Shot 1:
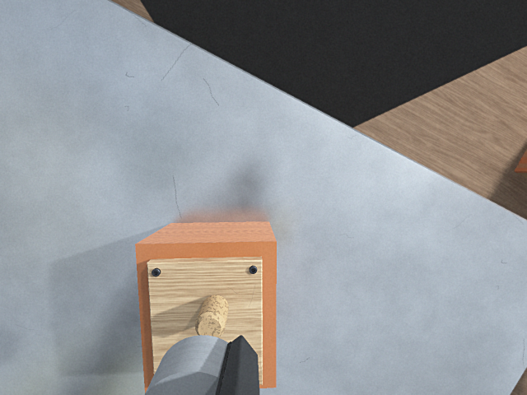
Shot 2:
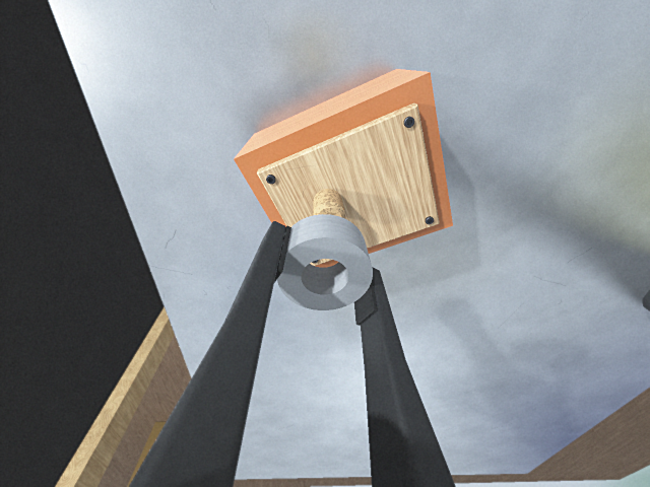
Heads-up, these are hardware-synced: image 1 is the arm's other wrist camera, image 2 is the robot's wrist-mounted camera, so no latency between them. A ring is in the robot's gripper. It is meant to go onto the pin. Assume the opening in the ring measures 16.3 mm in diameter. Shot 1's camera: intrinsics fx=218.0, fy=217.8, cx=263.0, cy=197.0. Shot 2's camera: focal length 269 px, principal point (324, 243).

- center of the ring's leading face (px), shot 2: (323, 251)
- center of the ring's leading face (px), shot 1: (202, 374)
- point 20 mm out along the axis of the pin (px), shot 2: (331, 241)
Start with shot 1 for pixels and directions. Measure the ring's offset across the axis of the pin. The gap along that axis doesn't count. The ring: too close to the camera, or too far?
Too close
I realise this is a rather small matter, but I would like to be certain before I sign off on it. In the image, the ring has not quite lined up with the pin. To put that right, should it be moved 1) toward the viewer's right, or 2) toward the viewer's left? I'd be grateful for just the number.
2
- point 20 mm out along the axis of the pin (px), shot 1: (200, 361)
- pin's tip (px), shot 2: (329, 218)
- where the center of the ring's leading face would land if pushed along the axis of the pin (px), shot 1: (214, 323)
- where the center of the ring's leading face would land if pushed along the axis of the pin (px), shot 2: (321, 215)
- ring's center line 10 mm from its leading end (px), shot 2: (324, 267)
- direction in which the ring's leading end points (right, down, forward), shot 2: [-0.03, -0.56, 0.83]
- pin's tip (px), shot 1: (209, 328)
